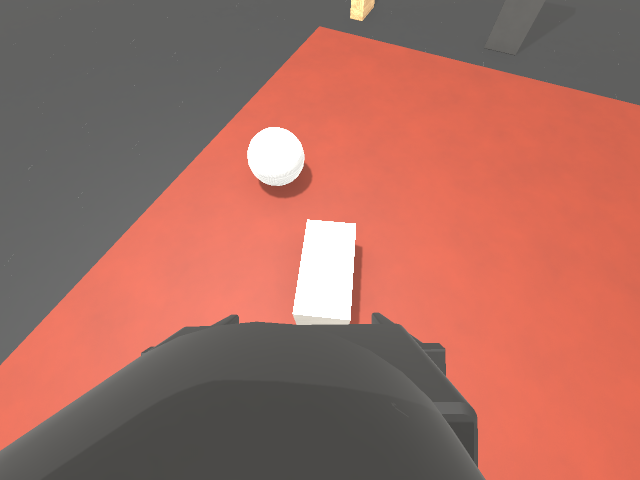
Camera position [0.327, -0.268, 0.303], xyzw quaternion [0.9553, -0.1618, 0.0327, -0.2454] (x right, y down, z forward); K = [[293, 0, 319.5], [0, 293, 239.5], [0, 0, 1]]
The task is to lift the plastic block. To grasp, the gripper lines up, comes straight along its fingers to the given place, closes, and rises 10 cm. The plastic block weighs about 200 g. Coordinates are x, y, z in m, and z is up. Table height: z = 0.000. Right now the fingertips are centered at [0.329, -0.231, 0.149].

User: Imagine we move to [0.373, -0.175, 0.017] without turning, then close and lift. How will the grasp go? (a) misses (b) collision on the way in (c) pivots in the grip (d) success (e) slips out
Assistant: b
